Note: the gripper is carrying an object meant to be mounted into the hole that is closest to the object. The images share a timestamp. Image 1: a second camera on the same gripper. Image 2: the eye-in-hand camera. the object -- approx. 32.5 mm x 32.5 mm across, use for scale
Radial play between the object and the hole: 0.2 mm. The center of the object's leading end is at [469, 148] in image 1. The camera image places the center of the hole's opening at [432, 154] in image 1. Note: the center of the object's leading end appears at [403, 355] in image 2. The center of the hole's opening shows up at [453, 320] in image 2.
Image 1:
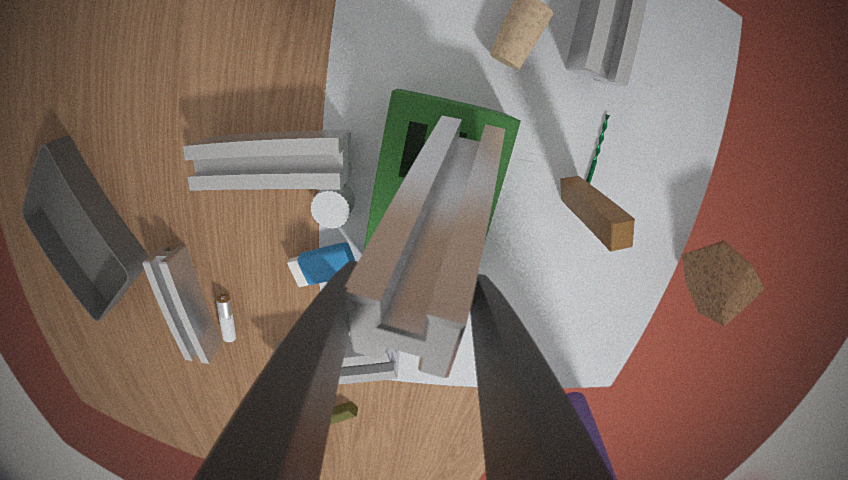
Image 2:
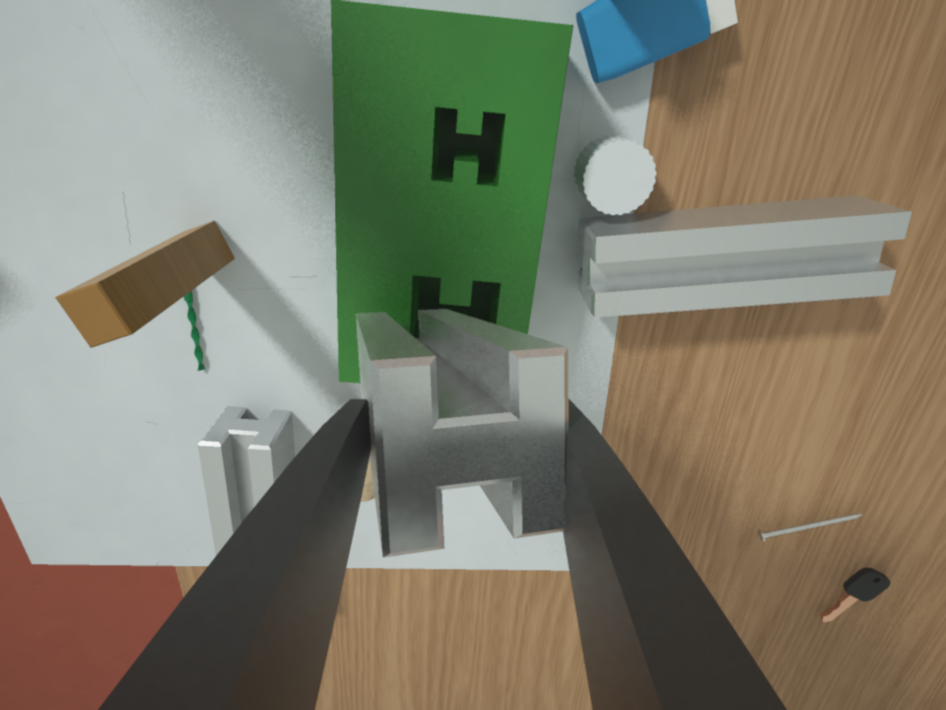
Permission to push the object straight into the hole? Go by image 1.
No. Swing the object's rear end 15° right and 16° up in the image, pivoting on its tip. Roll it 5° clockwise, as seen from its rear end. Move the object 19.0 mm left and 6.5 mm down in the image. Then slide it straight in.
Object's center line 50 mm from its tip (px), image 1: [449, 203]
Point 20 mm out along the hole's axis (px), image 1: [433, 163]
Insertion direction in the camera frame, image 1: [0.00, -0.44, 0.90]
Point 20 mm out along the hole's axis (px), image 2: [451, 342]
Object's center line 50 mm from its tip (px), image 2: [422, 379]
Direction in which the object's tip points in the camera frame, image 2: [-0.22, -0.14, 0.96]
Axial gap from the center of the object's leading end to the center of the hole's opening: 12.5 mm
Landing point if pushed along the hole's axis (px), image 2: [407, 340]
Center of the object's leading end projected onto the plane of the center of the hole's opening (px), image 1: [466, 144]

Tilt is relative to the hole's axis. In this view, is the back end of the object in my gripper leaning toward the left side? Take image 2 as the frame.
No

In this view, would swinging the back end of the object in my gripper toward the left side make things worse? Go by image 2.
No
